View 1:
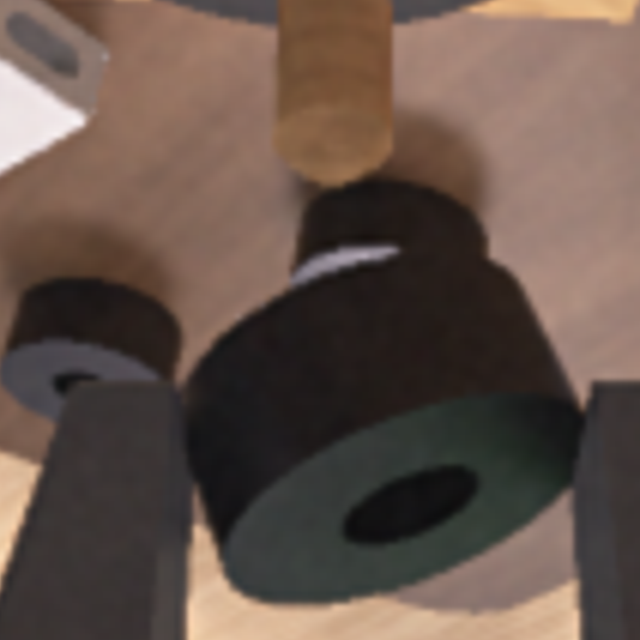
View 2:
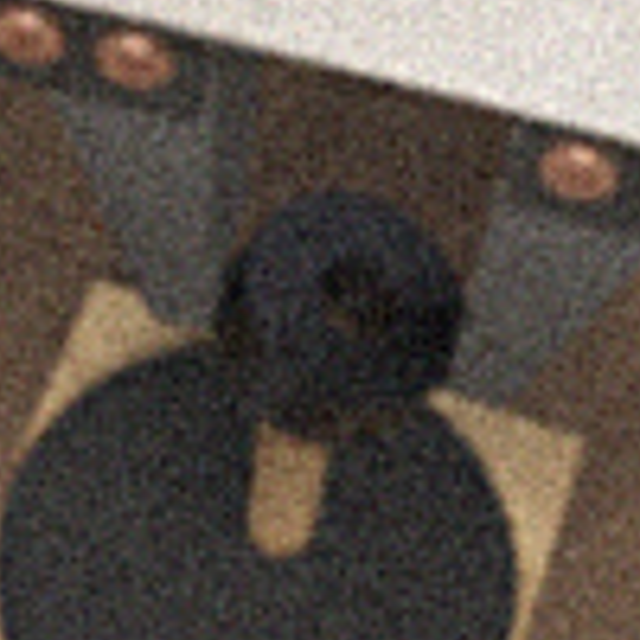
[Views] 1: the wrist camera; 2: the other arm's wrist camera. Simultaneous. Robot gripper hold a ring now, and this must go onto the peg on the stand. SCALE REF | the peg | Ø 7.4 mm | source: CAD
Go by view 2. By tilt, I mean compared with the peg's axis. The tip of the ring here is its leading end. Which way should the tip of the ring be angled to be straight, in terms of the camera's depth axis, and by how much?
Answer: Toward the camera, 2°
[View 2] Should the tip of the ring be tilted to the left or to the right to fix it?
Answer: The tip should be tilted to the right.
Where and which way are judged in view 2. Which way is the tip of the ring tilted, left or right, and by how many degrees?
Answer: Left, 19 degrees
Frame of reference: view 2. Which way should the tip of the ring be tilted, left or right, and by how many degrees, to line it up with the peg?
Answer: Right, 19 degrees
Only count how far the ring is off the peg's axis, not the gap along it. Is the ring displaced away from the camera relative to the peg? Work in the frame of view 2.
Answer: No
